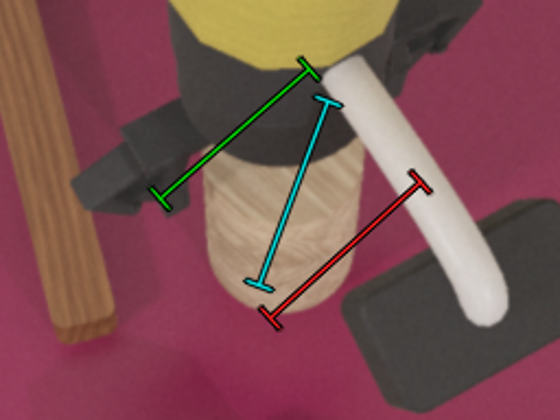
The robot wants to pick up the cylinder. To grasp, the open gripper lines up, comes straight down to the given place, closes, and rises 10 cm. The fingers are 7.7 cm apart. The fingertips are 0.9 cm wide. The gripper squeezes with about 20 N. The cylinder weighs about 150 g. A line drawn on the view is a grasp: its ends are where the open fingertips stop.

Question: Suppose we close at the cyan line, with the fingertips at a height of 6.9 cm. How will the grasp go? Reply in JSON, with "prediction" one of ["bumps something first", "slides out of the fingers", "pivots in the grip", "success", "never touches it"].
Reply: {"prediction": "success"}
